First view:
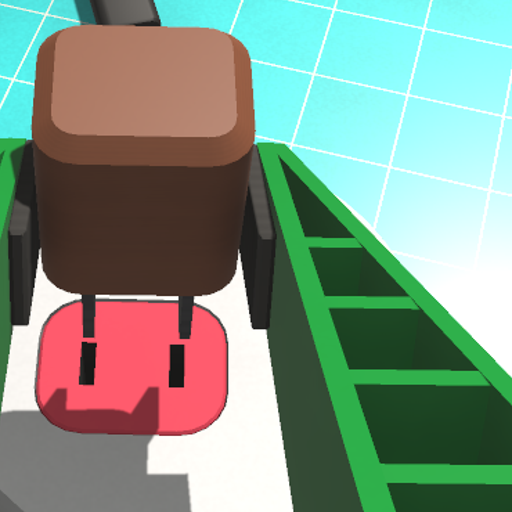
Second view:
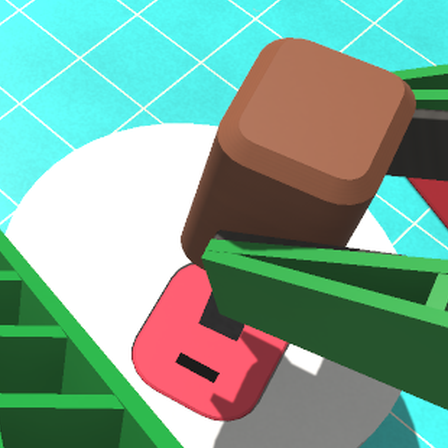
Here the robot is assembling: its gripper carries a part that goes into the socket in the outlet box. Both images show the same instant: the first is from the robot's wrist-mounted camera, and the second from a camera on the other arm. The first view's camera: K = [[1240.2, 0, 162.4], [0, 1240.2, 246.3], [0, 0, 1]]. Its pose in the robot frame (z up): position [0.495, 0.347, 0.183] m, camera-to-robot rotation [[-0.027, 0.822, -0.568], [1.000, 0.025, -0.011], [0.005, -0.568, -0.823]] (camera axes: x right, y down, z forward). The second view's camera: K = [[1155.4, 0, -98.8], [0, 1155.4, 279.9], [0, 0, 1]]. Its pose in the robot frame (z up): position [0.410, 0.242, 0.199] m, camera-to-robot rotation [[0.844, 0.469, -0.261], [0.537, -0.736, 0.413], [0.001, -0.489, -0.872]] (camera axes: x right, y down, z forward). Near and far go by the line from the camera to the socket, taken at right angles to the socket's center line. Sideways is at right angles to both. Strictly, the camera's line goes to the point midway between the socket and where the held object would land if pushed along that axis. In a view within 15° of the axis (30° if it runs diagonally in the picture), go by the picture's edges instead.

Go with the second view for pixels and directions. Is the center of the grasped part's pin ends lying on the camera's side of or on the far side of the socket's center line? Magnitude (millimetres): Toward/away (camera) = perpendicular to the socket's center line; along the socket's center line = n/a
0.8 mm to the far side
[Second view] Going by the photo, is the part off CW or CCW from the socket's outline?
It's off 2° CCW.
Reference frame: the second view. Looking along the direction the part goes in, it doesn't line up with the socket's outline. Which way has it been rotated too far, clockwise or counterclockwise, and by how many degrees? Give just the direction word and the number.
counterclockwise 2
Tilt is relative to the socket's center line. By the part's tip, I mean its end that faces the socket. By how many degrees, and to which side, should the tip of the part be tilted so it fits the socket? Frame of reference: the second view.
2° to the left
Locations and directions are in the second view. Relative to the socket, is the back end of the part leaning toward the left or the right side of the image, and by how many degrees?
Toward the left side, 2 degrees
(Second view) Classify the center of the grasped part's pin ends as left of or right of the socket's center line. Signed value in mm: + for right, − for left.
0.0
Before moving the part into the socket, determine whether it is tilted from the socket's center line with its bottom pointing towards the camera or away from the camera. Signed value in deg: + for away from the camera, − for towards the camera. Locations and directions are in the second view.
-2
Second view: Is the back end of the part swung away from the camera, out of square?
Yes
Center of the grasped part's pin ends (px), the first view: (136, 320)
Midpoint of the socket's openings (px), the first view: (132, 364)
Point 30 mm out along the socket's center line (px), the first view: (128, 244)
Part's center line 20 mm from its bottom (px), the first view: (139, 229)
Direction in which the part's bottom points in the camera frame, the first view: [-0.03, 0.60, 0.80]
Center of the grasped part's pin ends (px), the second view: (234, 299)
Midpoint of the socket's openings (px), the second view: (213, 338)
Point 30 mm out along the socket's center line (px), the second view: (264, 243)
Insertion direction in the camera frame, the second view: [0.00, 0.49, 0.87]
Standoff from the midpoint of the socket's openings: 12.2 mm
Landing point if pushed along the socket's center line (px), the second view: (215, 334)
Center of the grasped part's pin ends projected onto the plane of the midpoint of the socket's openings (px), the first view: (137, 364)
